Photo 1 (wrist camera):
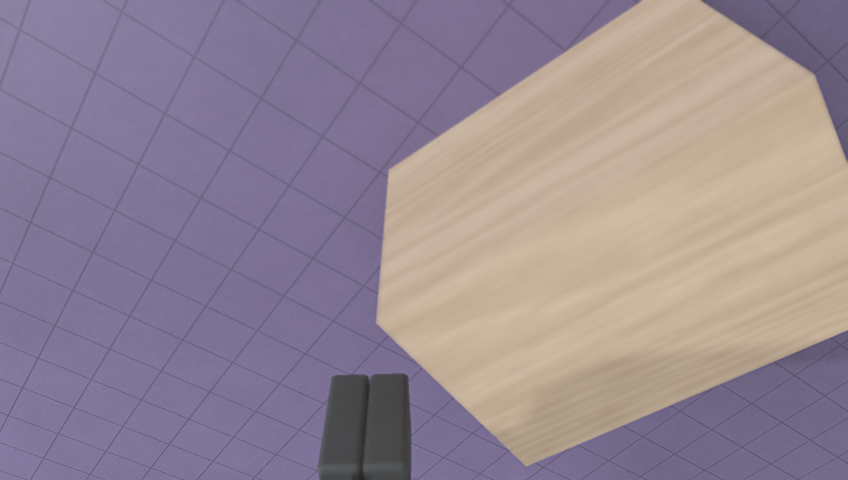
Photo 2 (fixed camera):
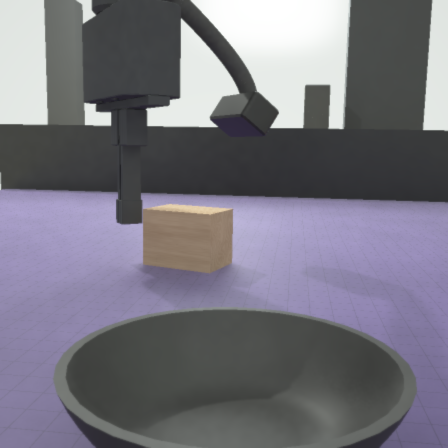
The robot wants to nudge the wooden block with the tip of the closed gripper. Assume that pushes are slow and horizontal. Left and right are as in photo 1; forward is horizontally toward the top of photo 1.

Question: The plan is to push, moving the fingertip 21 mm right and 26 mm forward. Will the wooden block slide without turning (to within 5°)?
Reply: No

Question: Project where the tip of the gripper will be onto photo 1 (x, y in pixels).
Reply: [509, 284]

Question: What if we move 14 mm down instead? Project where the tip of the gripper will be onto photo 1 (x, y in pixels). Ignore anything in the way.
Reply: [377, 346]
